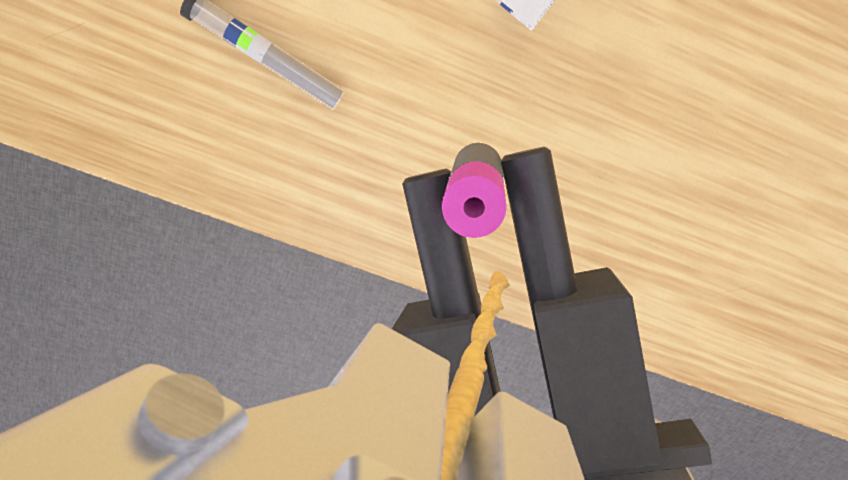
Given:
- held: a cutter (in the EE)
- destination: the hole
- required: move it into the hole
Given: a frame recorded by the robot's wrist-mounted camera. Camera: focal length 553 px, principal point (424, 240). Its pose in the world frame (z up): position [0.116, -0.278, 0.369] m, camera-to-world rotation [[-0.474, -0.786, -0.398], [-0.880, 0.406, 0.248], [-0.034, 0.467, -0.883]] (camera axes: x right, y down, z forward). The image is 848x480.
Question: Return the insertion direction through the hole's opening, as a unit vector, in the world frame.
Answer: [-0.16, 0.00, -0.99]
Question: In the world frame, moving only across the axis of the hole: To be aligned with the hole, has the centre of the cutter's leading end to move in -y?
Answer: no
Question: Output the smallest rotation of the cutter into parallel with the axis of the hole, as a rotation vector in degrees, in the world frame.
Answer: [7, -4, -1]
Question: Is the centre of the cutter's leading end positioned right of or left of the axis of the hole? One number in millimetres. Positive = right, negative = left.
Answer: 5.3
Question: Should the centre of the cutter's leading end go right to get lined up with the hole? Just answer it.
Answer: no
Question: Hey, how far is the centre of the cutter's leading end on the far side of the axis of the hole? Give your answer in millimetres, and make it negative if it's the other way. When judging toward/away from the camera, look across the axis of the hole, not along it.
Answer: 6.6
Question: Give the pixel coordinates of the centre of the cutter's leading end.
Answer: (501, 278)
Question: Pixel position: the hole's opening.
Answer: (474, 207)
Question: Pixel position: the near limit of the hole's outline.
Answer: (474, 197)
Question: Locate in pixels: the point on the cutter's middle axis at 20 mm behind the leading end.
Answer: (483, 334)
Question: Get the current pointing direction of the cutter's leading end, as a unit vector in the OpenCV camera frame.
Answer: [0.25, -0.33, 0.91]
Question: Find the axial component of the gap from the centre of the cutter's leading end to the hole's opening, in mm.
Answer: 21.0
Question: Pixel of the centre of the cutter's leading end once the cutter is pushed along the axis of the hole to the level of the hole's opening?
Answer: (499, 238)
